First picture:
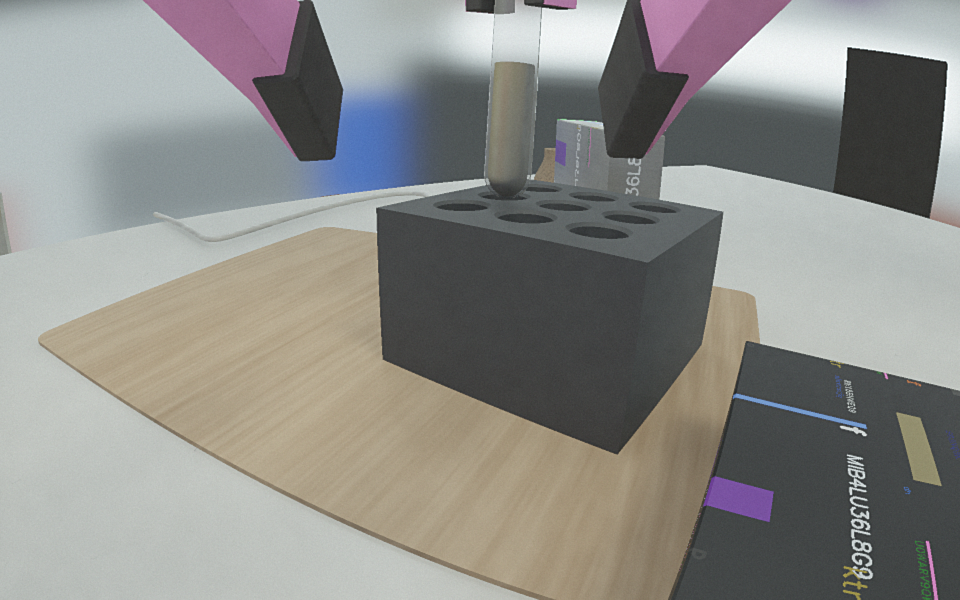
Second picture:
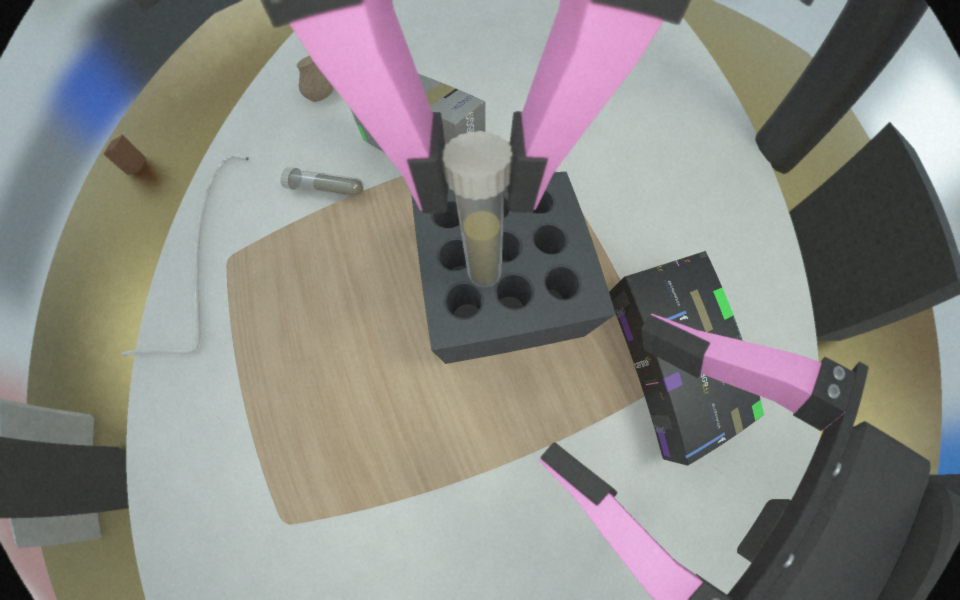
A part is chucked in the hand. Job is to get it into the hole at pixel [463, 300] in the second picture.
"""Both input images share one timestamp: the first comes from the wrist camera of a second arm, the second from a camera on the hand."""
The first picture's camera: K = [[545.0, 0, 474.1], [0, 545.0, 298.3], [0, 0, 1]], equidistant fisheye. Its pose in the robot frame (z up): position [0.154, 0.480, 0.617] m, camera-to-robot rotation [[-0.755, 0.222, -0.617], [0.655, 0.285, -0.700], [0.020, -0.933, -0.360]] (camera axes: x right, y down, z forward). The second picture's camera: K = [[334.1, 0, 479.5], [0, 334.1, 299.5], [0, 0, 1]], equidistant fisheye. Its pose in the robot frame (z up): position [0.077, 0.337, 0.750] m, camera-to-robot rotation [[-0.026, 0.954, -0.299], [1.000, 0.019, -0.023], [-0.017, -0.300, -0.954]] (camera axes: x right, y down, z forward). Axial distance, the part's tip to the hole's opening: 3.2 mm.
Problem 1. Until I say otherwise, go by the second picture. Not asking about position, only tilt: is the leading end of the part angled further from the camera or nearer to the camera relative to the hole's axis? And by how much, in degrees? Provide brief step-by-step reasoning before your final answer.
Leading end at (485, 278)
50 mm back along its center line: (481, 226)
If it were straight, that would be at (484, 234)
The difference has a component of 8.2 px further from the camera
At about 2.11 px/mm, that's 8.2 / 2.11 = 3.9 mm
Its tail end leans asin(3.9 / 50) = 4° that way, so its leading end points nearer to the camera
Answer: 4° nearer

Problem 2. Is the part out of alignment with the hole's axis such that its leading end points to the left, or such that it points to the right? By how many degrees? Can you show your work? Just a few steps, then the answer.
Leading end at (485, 278)
50 mm back along its center line: (481, 226)
If it were straight, that would be at (484, 234)
The difference has a component of 2.0 px to the left
At about 2.43 px/mm, that's 2.0 / 2.43 = 0.8 mm
Its tail end leans asin(0.8 / 50) = 1° that way, so its leading end points to the right
Answer: 1° right

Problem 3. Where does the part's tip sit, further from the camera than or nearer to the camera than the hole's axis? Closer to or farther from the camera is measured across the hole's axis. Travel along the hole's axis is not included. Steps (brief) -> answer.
The second picture: leading end at (485, 278), hole at (463, 300)
The first picture: leading end at (505, 198), hole at (462, 205)
Let g be the gap along the axis, d the offset away from the second picture's camera, and s the offset to the right in the second picture
s ≈ 12.7 mm
In the second picture it looks 9.4 mm out along the axis: 0.31 g + 0.95 d - 0.11 s = 9.4
In the first picture it looks 2.9 mm out along the axis: 0.98 g + 0.14 d - 0.13 s = 2.9
Solving: g = 3.2 mm, d = 10.3 mm
Answer: Further
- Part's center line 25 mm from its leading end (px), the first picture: (510, 132)
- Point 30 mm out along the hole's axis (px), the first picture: (463, 126)
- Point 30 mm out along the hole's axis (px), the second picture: (459, 280)
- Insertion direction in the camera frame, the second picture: [0.02, 0.30, 0.95]
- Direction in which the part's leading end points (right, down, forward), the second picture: [0.04, 0.37, 0.93]
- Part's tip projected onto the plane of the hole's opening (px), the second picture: (485, 280)
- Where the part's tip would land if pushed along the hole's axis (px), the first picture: (505, 206)

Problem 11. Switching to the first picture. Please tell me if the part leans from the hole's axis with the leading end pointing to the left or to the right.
Left
